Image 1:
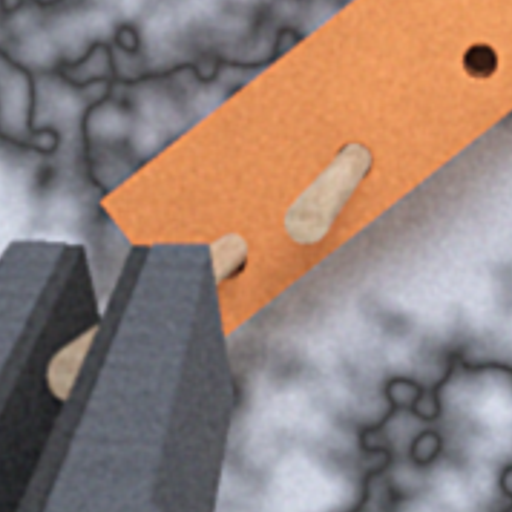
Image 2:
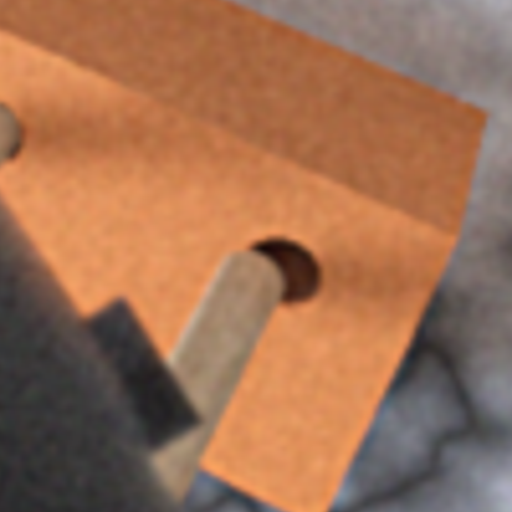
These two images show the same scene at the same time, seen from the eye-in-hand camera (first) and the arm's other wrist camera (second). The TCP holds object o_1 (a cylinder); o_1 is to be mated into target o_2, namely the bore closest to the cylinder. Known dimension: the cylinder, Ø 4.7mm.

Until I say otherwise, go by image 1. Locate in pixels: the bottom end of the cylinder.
(231, 250)
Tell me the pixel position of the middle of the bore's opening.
(227, 261)
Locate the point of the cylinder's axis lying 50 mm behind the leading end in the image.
(103, 350)
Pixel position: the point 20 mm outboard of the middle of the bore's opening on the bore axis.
(188, 301)
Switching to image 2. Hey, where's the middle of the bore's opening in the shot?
(282, 272)
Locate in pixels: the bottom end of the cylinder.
(250, 280)
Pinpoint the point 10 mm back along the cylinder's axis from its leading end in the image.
(213, 352)
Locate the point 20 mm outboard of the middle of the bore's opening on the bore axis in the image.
(220, 421)
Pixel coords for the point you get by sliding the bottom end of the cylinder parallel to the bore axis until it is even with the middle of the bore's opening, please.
(254, 272)
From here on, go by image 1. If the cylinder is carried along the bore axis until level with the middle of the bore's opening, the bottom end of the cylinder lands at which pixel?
(233, 248)
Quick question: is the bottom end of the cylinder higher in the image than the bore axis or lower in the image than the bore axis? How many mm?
Higher, 1.9 mm
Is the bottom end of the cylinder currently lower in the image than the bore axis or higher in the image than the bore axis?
Higher
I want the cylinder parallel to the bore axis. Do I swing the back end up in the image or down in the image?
Down
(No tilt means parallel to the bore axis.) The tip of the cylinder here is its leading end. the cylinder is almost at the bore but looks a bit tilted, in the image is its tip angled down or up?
its tip is angled down.
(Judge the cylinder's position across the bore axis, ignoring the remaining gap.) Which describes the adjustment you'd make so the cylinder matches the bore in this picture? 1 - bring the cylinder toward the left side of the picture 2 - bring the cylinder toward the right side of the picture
1
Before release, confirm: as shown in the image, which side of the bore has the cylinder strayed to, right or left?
Right
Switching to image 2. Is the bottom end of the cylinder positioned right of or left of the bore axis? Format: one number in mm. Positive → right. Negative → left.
-1.8
